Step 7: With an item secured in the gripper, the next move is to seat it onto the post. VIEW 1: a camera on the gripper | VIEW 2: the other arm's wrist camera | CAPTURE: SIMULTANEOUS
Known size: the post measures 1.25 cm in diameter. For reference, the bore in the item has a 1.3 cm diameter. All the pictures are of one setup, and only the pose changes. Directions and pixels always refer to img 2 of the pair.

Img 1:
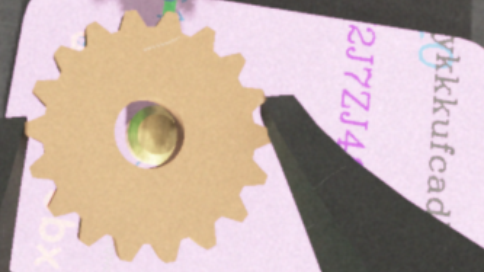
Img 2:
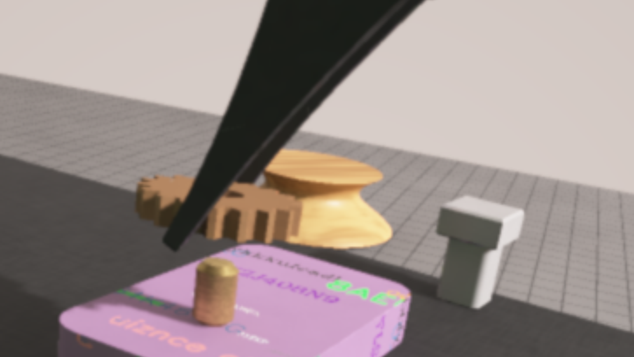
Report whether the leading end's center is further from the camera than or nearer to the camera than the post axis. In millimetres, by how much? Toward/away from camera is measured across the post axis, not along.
Nearer, 3.6 mm
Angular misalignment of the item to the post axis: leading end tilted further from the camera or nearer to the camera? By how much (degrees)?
Nearer, 4°
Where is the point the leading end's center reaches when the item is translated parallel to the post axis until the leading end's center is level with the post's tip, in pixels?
x=213, y=265
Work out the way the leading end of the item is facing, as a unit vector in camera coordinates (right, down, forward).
[-0.15, 0.92, 0.36]
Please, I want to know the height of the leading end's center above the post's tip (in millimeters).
13.0 mm

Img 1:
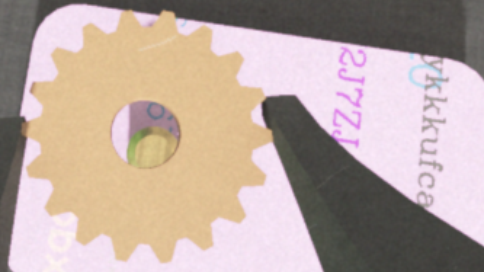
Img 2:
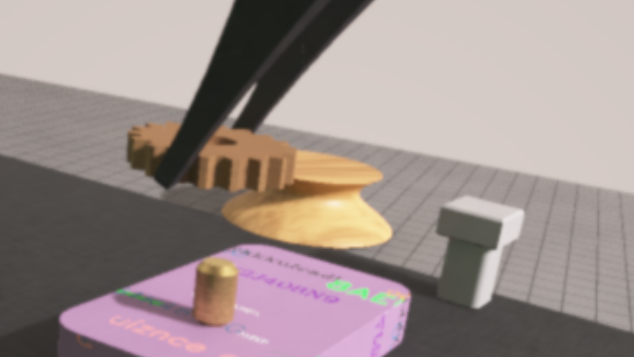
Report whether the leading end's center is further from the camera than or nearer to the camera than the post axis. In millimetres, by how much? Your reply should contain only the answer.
Nearer, 0.7 mm
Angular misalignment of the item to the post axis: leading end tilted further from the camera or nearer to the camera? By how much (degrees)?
0°
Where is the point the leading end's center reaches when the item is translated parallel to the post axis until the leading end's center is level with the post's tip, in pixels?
x=202, y=261
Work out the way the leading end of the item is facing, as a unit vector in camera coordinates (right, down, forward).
[-0.13, 0.89, 0.43]
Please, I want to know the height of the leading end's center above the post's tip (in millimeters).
26.4 mm

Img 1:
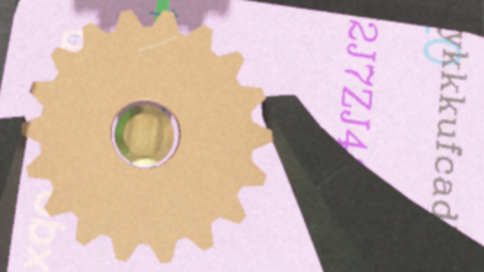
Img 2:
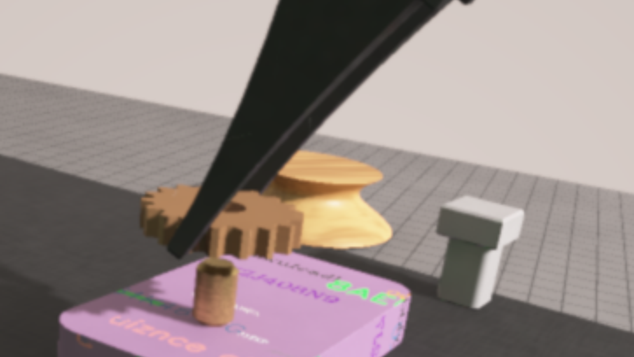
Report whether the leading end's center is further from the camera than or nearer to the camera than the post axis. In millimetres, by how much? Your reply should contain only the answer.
0.0 mm
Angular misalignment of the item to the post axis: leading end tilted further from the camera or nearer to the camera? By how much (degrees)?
0°
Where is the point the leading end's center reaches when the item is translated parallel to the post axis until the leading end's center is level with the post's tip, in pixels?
x=218, y=262
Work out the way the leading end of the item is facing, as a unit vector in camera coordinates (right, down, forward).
[-0.13, 0.89, 0.43]
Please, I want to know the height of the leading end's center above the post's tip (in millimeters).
8.5 mm

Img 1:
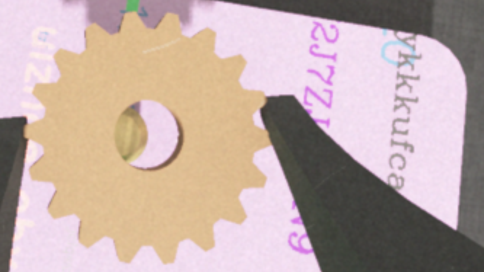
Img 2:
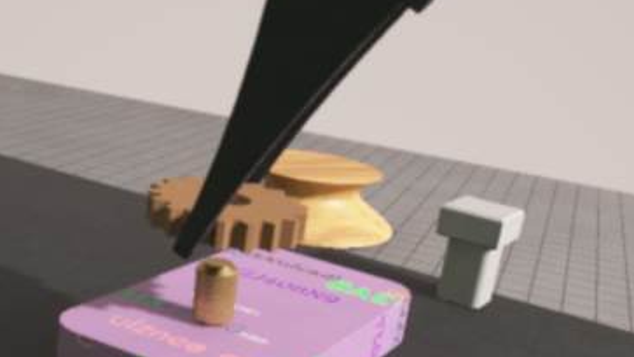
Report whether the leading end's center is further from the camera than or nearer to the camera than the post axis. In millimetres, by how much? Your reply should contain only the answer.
Further, 3.9 mm
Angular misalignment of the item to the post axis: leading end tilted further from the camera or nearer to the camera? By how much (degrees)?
Further, 1°
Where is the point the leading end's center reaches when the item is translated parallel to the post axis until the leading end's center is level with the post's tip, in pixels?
x=222, y=258
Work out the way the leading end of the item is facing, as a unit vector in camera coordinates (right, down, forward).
[-0.15, 0.88, 0.45]
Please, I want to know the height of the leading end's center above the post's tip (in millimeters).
9.9 mm

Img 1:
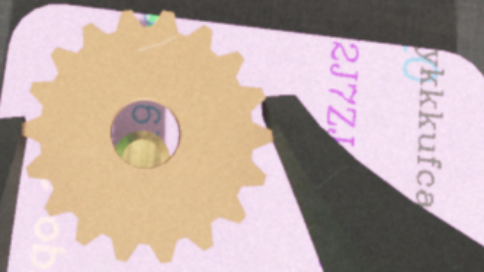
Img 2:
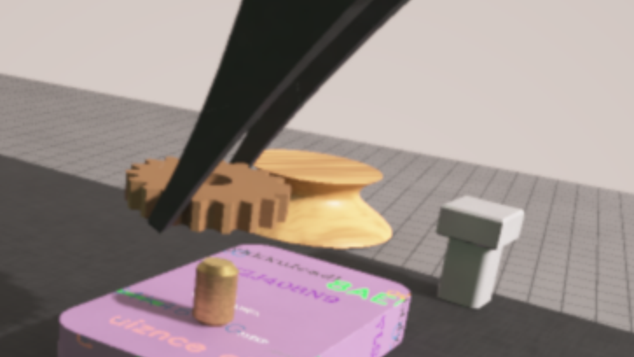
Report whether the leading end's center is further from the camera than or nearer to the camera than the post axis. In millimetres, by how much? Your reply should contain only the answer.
Further, 2.0 mm
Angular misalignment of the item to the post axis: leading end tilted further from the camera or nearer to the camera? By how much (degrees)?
Further, 2°
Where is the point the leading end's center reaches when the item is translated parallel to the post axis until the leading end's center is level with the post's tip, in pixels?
x=202, y=258
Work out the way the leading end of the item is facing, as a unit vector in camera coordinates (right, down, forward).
[-0.13, 0.88, 0.46]
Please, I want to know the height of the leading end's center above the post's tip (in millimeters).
15.3 mm

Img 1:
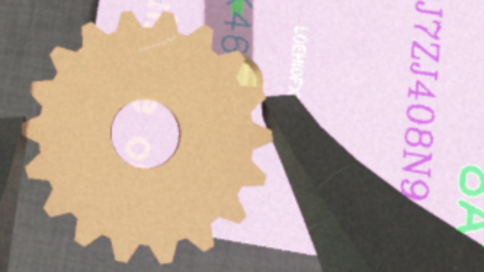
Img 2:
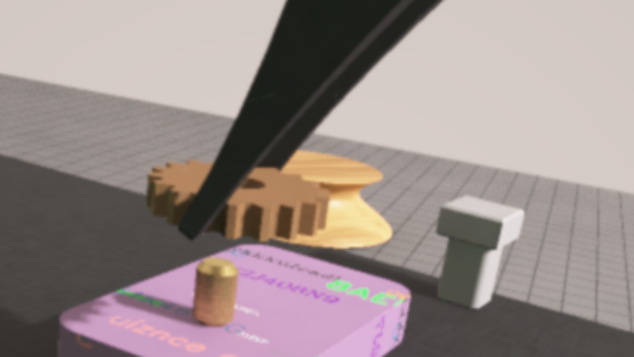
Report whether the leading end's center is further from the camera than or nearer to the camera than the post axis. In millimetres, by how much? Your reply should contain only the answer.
Nearer, 23.9 mm
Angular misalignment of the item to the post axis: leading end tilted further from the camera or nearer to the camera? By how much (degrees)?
0°
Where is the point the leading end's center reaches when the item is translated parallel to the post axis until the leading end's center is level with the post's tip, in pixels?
x=229, y=291
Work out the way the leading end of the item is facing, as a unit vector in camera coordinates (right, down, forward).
[-0.13, 0.89, 0.43]
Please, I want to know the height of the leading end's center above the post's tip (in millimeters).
21.3 mm
